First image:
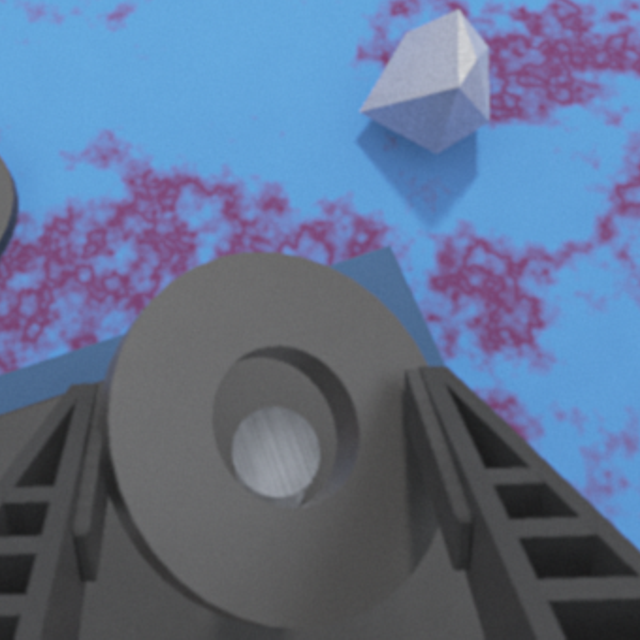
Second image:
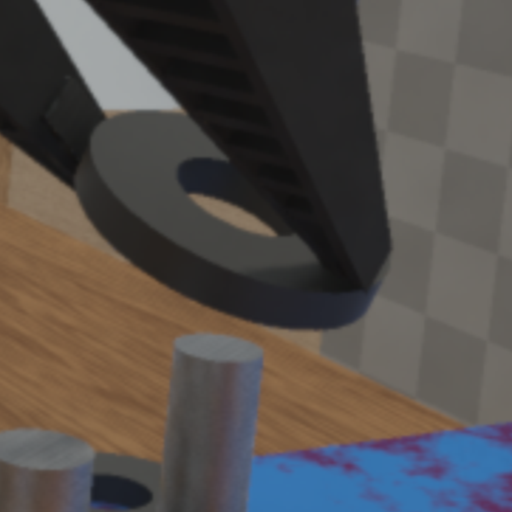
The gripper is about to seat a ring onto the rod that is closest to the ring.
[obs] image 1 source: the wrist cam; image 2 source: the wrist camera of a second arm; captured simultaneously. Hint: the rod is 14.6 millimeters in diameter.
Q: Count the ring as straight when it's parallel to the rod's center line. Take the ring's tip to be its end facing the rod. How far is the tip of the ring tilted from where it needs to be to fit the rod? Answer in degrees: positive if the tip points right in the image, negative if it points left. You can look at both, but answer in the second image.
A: -17°
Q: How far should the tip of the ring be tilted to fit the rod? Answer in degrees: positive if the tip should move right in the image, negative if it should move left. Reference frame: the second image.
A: +17°
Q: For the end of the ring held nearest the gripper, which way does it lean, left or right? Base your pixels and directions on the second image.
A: right
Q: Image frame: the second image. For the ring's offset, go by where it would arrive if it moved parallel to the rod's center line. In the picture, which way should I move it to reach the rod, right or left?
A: right
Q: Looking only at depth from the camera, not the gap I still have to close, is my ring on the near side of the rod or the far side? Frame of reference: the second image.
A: It's on the far side.
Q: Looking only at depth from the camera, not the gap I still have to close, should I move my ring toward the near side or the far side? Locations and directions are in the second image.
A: Toward the near side.
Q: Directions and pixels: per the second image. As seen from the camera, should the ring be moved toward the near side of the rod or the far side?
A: near
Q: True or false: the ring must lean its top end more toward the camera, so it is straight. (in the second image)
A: False
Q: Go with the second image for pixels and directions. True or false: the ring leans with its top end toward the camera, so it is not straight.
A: True
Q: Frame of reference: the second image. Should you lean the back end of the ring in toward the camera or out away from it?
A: away
